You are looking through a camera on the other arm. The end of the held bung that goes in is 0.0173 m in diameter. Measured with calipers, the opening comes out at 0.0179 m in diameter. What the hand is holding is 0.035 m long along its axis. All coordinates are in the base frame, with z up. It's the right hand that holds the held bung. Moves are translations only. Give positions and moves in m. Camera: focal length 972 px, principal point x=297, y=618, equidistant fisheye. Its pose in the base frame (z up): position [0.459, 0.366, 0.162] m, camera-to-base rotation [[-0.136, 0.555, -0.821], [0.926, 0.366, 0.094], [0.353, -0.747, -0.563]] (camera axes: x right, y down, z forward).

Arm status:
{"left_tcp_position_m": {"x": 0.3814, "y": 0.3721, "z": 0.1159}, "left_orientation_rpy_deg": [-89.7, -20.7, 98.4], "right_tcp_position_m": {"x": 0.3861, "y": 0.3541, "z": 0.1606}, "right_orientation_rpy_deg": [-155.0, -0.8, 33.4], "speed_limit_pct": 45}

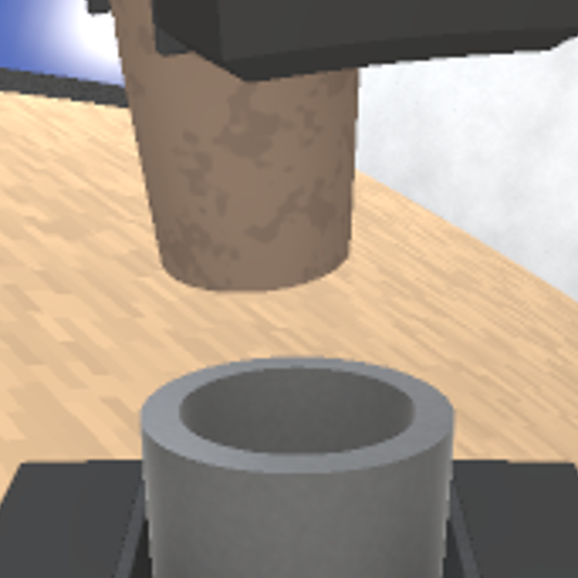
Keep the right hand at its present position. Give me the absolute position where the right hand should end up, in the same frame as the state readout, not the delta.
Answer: {"x": 0.3861, "y": 0.3541, "z": 0.1606}
